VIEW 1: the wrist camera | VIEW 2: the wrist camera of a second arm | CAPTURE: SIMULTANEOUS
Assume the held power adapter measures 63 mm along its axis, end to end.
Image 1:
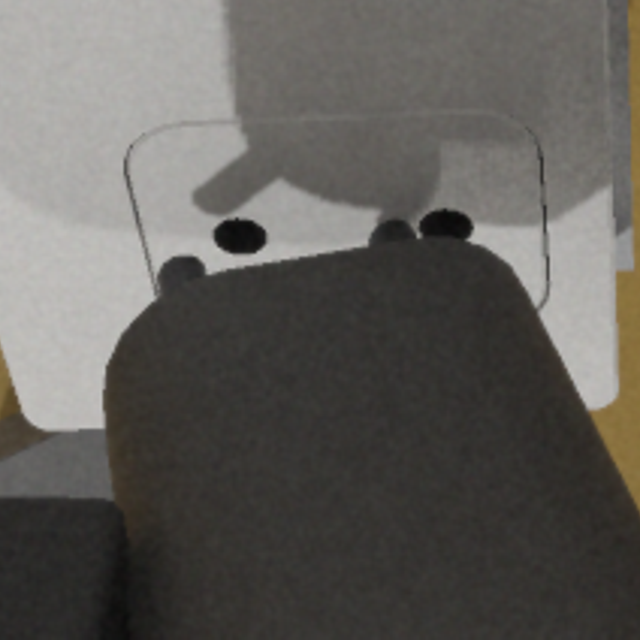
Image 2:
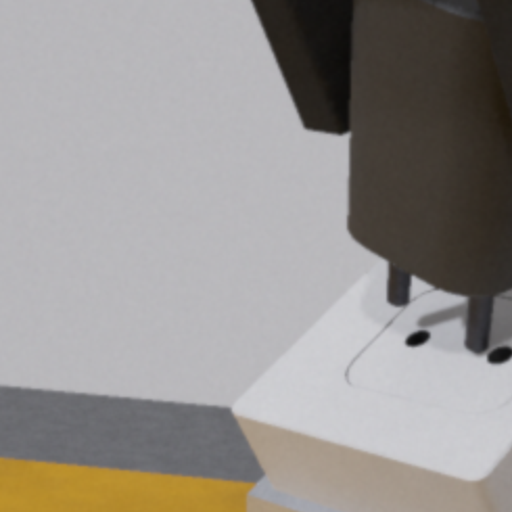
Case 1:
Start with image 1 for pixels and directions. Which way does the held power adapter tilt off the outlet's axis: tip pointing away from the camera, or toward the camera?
away
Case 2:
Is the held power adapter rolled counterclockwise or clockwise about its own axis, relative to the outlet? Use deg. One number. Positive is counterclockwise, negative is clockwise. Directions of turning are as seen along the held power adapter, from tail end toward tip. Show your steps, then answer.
Across its tip, its midline runs from (157, 276) to (412, 233)
Matched to the outlet, that would run from (158, 286) to (411, 222)
So it's rolled about 6° clockwise
So: -6
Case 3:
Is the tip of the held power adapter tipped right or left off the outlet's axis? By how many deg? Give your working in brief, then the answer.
Tip at (287, 254)
30 mm back along its center line: (359, 487)
If it were straight, that would be at (251, 569)
The difference has a component of 99.0 px right
At about 13.43 px/mm, that's 99.0 / 13.43 = 7.4 mm
Its tail end leans asin(7.4 / 30) = 14° that way, so its tip points left
So: left, 14°
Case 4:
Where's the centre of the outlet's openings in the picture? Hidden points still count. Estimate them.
(342, 232)
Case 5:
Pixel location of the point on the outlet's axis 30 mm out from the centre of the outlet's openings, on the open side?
(318, 535)
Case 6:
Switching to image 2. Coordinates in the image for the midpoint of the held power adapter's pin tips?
(436, 324)
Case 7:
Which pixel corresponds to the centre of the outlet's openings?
(458, 346)
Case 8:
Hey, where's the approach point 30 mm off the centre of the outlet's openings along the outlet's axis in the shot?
(404, 204)
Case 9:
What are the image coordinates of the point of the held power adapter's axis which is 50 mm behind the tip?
(458, 55)
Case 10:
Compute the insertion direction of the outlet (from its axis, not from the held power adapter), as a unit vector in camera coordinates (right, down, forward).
[0.31, 0.71, 0.63]
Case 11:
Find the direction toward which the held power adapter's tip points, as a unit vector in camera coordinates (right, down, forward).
[-0.06, 0.75, 0.66]
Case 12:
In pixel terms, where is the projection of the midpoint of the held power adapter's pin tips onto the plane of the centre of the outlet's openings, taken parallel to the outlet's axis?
(441, 338)
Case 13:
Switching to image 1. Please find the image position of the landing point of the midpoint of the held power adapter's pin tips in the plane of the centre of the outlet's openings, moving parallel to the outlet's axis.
(290, 225)
